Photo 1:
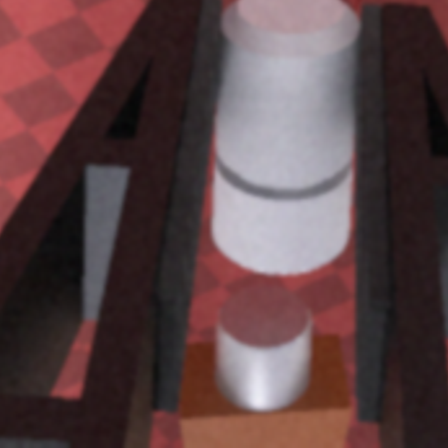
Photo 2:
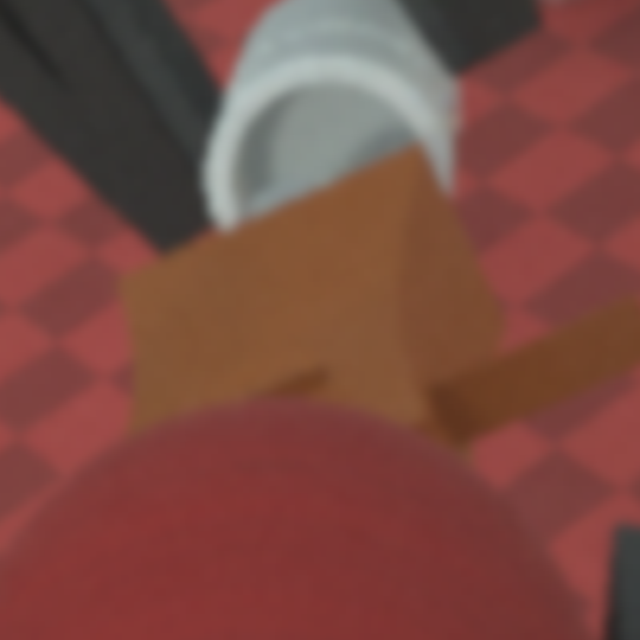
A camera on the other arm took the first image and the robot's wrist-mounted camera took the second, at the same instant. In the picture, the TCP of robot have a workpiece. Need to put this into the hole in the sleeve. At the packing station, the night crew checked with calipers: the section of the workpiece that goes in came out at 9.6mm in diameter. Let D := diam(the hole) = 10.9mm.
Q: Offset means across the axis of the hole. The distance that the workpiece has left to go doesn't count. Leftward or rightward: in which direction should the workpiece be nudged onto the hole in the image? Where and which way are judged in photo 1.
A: Rightward
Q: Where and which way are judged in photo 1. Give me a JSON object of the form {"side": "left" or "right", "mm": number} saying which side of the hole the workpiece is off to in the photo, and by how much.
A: {"side": "left", "mm": 1.2}
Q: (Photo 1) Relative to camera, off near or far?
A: Far
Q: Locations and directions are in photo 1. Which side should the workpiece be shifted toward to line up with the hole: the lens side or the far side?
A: the lens side
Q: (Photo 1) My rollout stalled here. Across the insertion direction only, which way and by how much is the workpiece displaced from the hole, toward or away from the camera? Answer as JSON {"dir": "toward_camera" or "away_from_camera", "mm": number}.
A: {"dir": "away_from_camera", "mm": 1.5}
